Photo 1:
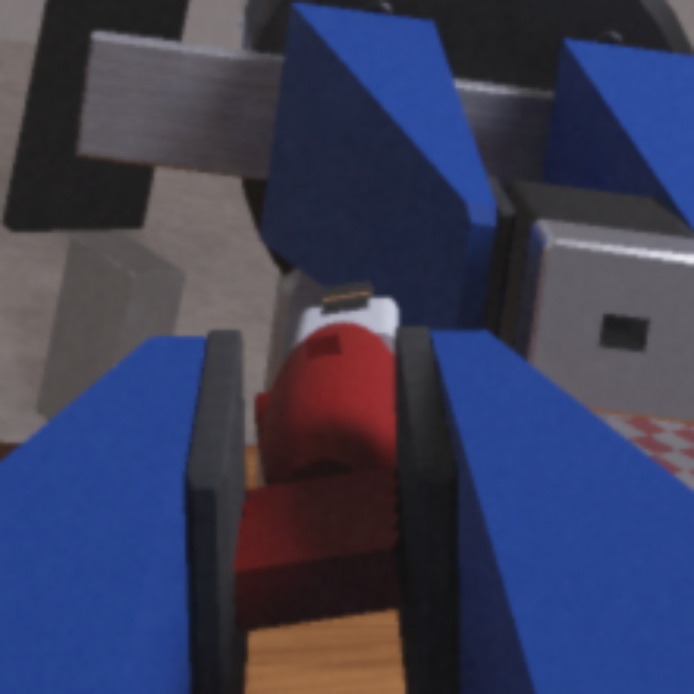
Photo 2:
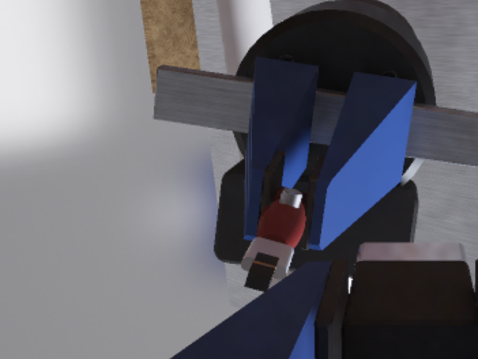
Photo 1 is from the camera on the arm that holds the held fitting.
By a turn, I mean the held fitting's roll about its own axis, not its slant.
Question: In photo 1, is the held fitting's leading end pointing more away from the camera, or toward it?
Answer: away
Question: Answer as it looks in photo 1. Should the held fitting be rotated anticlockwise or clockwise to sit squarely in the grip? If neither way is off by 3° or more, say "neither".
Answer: clockwise
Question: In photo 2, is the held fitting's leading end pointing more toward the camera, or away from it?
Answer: toward
